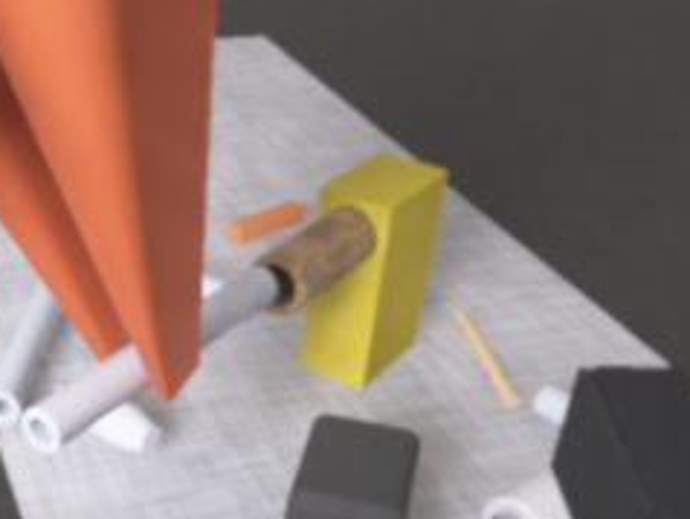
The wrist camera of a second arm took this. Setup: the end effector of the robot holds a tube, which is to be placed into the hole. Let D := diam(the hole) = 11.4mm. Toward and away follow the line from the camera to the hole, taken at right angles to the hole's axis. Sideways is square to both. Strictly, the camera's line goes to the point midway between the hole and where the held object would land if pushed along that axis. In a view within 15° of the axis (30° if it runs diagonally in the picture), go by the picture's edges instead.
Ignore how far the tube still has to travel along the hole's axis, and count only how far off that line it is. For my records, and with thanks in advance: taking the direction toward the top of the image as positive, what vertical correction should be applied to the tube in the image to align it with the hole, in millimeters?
-2.2 mm
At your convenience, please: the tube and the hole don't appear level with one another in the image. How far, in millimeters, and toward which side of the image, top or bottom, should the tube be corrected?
Toward the bottom, 2.2 mm
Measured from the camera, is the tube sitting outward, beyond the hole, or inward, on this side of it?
Inward
